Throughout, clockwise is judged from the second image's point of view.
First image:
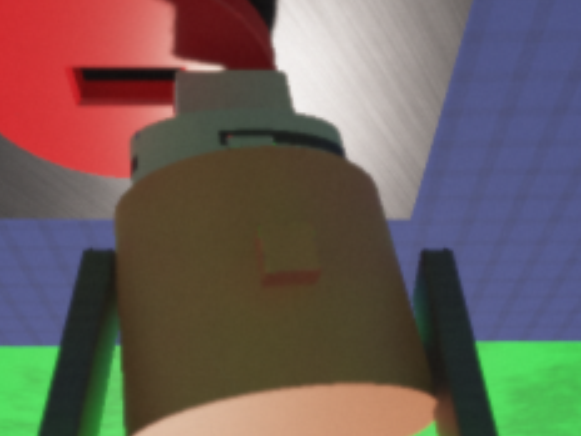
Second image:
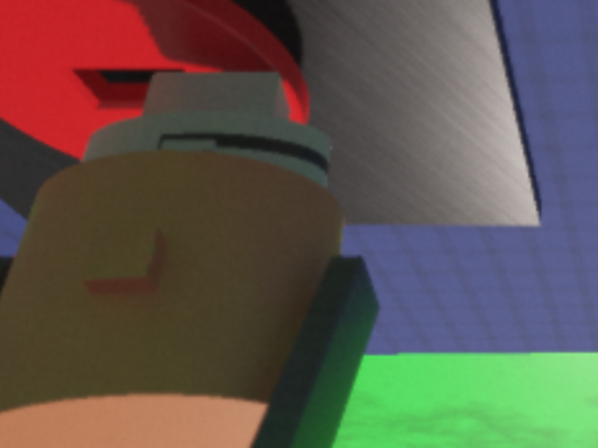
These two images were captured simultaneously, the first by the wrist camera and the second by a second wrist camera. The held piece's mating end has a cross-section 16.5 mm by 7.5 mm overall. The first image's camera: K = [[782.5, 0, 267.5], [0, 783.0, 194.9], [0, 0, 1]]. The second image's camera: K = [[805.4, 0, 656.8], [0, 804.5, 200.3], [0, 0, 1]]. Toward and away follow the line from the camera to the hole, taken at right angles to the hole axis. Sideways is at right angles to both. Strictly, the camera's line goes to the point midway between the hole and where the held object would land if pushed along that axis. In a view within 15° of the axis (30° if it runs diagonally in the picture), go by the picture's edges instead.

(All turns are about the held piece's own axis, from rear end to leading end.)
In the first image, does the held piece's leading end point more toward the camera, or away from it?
Away
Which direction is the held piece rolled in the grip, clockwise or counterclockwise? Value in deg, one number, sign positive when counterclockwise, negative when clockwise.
-8
